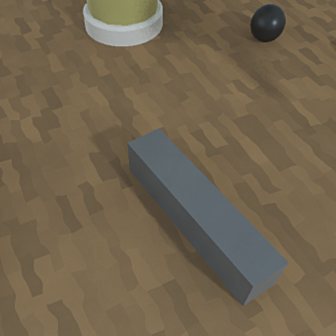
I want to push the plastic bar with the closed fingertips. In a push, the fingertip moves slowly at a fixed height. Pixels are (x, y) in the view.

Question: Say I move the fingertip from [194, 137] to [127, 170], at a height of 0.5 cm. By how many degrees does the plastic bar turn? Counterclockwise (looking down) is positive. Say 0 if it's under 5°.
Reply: 20
